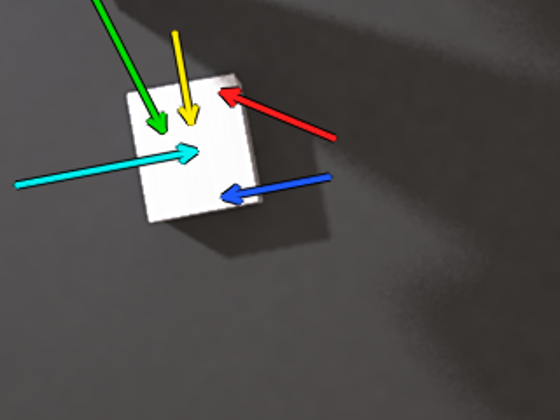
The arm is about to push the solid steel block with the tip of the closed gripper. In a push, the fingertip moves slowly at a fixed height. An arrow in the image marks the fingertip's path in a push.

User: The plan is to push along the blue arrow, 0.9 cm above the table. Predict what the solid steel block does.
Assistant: It slides, and turns clockwise by about 30° (seen from above).
